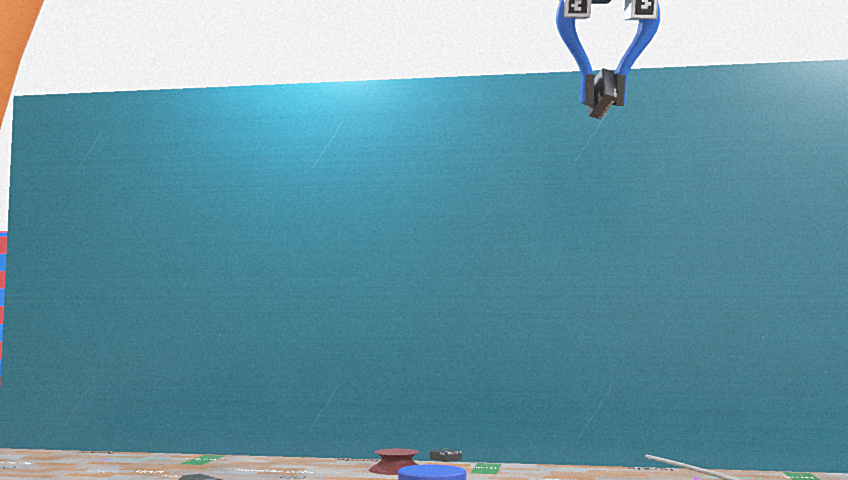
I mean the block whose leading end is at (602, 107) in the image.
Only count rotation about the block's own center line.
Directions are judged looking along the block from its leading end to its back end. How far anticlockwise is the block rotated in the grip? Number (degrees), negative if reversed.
-20.0

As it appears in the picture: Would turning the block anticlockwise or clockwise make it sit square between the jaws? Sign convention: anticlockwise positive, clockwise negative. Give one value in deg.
20.0

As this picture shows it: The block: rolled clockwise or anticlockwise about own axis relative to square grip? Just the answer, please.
clockwise
